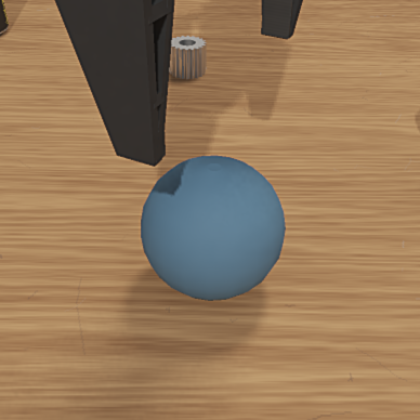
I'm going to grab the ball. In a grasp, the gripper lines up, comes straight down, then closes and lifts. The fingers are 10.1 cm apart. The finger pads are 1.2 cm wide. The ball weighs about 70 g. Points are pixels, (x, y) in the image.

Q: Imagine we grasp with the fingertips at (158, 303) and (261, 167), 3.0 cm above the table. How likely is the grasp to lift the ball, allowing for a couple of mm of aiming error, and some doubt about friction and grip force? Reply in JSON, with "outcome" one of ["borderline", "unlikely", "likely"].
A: {"outcome": "likely"}
